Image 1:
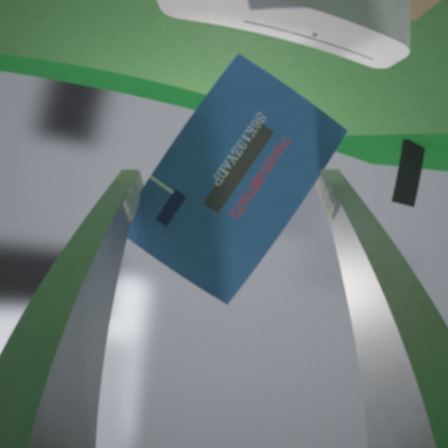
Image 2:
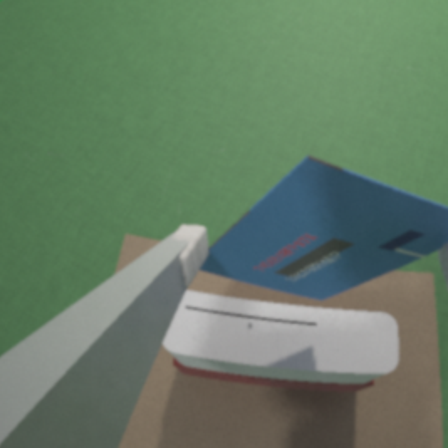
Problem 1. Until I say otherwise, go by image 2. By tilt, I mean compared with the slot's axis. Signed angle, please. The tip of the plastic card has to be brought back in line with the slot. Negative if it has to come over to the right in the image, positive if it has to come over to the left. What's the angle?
-22°
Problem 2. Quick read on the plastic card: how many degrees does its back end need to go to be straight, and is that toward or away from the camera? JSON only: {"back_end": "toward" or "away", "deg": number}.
{"back_end": "away", "deg": 2}
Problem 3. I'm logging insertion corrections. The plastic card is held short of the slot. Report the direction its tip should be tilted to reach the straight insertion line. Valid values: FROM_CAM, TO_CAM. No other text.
TO_CAM
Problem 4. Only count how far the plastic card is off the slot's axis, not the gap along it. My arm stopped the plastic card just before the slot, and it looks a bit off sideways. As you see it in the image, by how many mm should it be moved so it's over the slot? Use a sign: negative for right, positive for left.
+2 mm
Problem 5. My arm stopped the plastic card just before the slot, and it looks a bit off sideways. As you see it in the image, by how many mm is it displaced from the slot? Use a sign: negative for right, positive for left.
-2 mm
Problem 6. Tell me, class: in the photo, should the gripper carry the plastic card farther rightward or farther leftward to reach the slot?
It should carry it farther leftward.
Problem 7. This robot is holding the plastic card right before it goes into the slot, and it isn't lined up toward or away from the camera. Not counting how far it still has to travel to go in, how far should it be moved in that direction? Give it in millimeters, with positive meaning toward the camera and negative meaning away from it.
+7 mm
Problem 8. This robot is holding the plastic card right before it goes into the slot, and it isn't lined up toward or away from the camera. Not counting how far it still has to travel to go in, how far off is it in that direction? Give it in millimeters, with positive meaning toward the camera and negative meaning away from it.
-7 mm
